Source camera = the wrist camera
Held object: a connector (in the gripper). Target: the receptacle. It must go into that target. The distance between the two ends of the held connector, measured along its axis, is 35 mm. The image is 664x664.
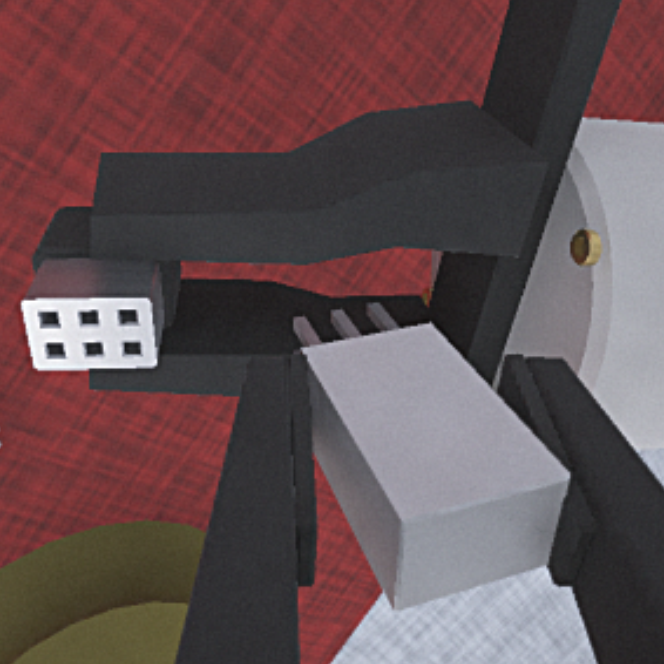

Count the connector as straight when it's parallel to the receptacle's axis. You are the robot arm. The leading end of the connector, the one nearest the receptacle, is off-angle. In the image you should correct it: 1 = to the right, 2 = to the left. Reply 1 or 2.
1
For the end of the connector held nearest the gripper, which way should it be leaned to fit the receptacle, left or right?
left
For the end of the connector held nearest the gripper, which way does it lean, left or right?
right
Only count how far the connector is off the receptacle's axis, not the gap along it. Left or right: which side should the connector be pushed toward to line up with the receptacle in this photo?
left
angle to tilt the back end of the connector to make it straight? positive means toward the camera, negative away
-4.2°
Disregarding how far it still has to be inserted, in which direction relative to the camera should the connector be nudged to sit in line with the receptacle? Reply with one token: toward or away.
away
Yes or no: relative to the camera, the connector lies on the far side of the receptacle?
No
